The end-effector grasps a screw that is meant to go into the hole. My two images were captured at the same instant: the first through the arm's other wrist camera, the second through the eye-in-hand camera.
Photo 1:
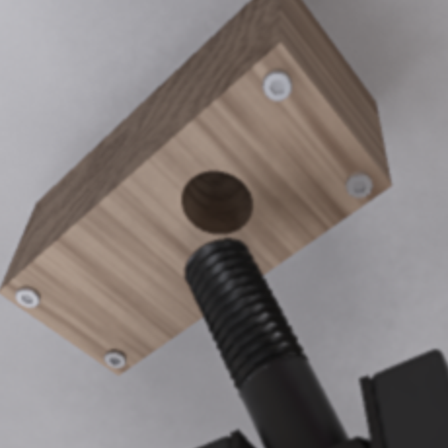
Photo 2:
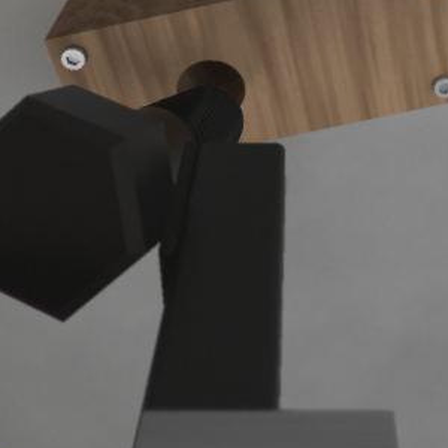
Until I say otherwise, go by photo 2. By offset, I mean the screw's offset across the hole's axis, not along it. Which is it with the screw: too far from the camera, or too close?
Too close to the camera, 3.3 mm.
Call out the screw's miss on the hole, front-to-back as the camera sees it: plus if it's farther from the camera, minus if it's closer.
-3.3 mm
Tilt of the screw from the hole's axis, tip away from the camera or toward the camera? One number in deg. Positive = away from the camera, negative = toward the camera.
22
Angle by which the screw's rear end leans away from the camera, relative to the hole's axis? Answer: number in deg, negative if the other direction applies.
-22
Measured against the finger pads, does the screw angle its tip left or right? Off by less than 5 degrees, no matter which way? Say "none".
right
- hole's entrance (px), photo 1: (217, 204)
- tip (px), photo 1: (216, 263)
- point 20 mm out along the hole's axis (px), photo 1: (211, 255)
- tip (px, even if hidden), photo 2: (210, 120)
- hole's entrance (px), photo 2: (211, 90)
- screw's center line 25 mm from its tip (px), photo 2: (168, 142)
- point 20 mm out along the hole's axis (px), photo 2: (206, 137)
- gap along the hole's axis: 18.3 mm
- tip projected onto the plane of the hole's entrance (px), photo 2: (214, 78)
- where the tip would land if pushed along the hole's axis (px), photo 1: (221, 216)
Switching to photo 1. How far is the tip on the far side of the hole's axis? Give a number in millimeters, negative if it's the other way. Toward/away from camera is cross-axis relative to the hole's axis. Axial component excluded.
3.0
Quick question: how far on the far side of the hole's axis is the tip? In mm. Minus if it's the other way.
3.0
